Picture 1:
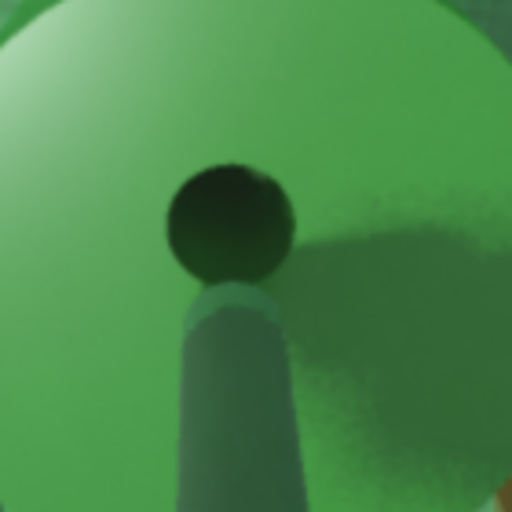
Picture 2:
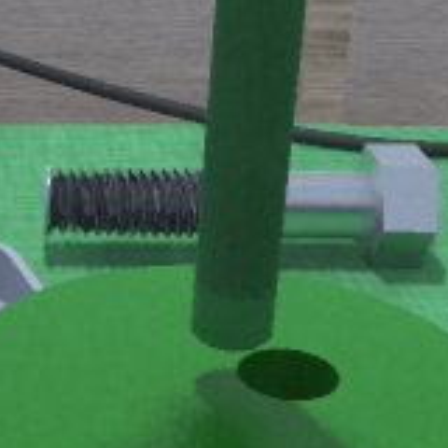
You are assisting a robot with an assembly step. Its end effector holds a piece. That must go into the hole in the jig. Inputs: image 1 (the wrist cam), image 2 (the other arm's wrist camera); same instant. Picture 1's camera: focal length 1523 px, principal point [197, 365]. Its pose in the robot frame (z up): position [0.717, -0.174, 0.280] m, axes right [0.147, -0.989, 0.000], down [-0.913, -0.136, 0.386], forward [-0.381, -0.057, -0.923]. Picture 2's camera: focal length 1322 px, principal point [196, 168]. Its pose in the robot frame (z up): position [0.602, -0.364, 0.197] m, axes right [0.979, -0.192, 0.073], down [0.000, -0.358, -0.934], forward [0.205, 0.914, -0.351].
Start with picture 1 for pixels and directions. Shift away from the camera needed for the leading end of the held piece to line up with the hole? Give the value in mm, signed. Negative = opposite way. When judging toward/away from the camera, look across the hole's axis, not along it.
-11
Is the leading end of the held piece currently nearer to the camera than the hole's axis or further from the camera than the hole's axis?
Further
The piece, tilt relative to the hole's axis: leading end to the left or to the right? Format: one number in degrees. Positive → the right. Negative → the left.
0
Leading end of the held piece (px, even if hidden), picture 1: [232, 327]
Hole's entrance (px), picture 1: [230, 226]
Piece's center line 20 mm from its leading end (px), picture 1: [236, 391]
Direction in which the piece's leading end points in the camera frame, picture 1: [0.00, -0.39, 0.92]
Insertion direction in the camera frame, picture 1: [0.00, -0.39, 0.92]
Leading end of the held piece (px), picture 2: [230, 334]
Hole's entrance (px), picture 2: [288, 373]
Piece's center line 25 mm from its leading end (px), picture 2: [244, 184]
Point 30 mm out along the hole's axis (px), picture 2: [307, 199]
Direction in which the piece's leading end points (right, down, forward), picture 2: [-0.07, 0.93, 0.35]
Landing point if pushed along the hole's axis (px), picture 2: [226, 381]
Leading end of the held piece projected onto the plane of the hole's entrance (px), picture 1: [231, 304]
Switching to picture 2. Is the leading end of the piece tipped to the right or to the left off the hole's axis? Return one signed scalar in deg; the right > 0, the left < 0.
0
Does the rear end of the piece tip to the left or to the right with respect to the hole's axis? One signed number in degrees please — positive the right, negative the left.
0
